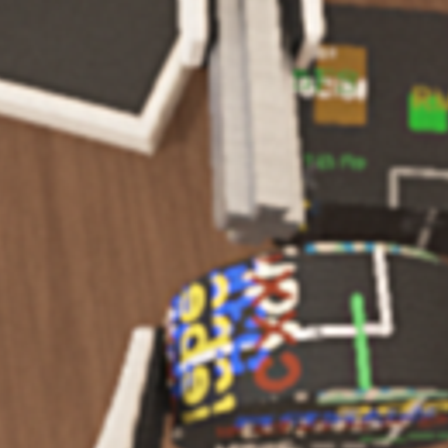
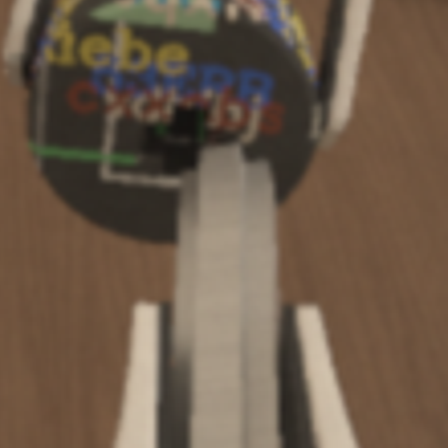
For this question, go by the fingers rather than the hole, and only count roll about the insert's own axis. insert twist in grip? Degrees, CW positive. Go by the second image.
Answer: -13°
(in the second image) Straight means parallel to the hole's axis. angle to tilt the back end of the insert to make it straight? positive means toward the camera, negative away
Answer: +3°
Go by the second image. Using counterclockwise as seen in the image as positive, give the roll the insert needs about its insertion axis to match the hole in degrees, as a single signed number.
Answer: -19
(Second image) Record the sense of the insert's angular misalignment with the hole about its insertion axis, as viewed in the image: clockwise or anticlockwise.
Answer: anticlockwise
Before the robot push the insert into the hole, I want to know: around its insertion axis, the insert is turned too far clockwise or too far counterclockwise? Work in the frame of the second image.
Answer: Too far counterclockwise
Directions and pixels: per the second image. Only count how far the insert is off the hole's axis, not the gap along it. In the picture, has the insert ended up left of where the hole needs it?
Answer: No
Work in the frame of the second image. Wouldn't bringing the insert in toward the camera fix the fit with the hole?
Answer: No
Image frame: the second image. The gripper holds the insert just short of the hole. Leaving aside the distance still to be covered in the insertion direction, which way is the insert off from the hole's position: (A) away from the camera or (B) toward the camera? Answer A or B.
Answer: B
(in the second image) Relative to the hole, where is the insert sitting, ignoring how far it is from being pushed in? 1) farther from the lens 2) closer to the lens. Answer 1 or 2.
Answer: 2
